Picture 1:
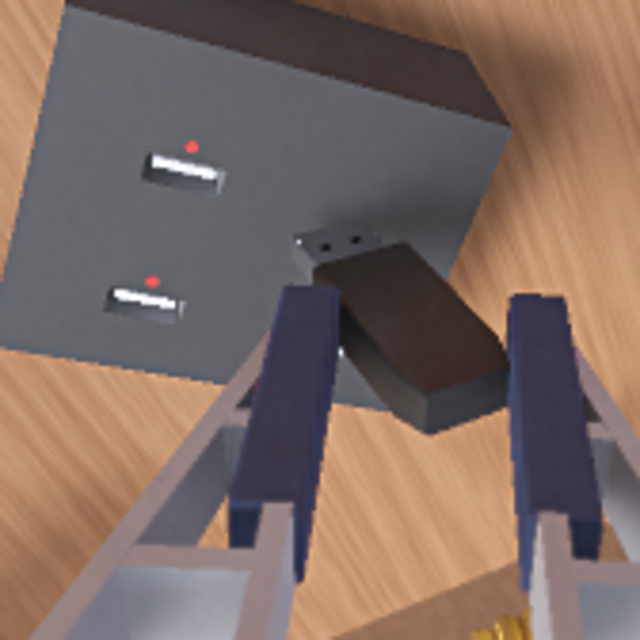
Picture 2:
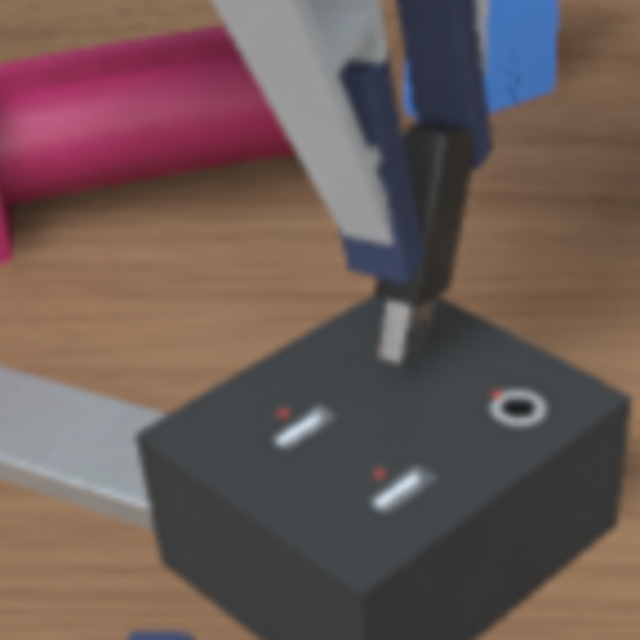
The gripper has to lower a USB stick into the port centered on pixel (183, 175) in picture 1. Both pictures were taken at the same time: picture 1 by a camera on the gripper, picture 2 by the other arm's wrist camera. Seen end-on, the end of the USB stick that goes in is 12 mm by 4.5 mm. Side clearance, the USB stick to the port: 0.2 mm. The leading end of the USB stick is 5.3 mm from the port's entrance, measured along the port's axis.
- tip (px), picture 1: (325, 237)
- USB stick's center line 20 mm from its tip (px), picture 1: (384, 304)
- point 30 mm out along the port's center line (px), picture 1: (186, 279)
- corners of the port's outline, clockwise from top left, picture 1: (147, 152), (226, 171), (218, 197), (139, 180)
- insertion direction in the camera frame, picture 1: [-0.21, -0.51, 0.83]
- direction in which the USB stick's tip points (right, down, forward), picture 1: [-0.51, -0.50, 0.71]
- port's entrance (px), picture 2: (302, 426)
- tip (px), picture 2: (402, 353)
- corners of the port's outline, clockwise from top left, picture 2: (268, 436), (318, 405), (336, 416), (286, 448)
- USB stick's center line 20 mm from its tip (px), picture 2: (419, 252)
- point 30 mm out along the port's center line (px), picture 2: (290, 289)
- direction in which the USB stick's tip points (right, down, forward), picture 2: [-0.17, 0.86, 0.48]
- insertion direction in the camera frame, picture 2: [0.00, 0.70, 0.71]
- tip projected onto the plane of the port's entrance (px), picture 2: (403, 375)
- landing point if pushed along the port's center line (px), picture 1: (321, 221)
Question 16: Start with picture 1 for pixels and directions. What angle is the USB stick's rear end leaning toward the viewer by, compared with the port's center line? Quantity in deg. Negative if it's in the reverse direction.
-4
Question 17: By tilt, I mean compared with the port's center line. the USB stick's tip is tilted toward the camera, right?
yes
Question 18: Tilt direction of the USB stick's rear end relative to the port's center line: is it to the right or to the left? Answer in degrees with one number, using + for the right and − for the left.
18
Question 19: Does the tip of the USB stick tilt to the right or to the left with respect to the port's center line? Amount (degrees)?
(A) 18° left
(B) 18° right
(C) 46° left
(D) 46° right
A
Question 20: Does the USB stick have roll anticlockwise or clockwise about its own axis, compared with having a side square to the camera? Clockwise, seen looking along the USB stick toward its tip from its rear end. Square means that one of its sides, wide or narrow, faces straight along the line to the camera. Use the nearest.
clockwise
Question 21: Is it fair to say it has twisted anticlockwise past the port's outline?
Yes
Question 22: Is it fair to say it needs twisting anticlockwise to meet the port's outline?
No
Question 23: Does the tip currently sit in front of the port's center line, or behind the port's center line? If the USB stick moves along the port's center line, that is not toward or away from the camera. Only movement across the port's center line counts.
behind
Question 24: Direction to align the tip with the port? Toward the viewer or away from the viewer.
toward
